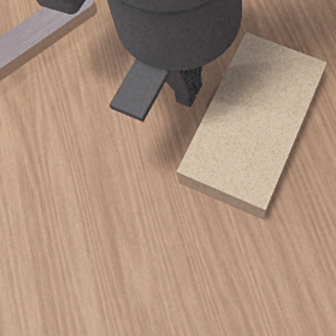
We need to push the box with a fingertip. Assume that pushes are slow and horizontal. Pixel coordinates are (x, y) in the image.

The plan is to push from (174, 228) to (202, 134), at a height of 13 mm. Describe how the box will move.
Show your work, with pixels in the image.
In the image, it goes mostly up.
The center of mass is at (254, 121).
The push's line passes left of the center of mass.
Pushing up, left of the center of mass, turns it clockwise.
Answer: It slides, and turns clockwise by about 20° (seen from above).
